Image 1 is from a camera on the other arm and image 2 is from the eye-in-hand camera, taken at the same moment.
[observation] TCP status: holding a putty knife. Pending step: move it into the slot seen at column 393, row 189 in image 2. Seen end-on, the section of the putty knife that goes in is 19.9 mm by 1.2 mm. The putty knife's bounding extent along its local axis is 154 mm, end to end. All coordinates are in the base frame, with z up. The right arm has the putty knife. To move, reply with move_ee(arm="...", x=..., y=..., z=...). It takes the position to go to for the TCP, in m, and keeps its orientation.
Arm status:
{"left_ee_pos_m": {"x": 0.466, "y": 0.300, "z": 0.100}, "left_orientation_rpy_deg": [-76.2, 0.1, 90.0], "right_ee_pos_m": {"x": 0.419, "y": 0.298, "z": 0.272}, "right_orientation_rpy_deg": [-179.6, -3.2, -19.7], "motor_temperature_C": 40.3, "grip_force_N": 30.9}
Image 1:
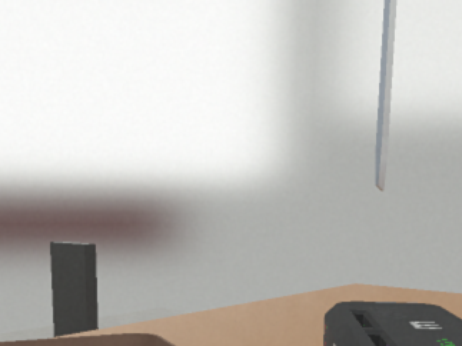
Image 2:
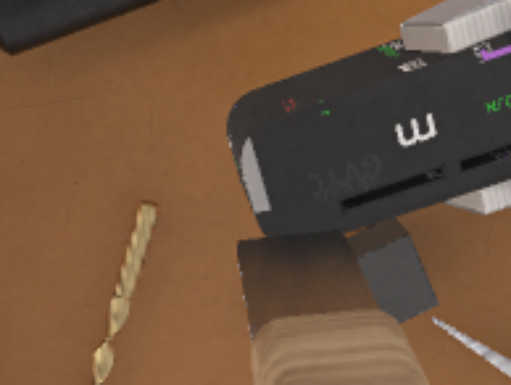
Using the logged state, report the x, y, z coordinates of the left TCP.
{"x": 0.466, "y": 0.300, "z": 0.100}
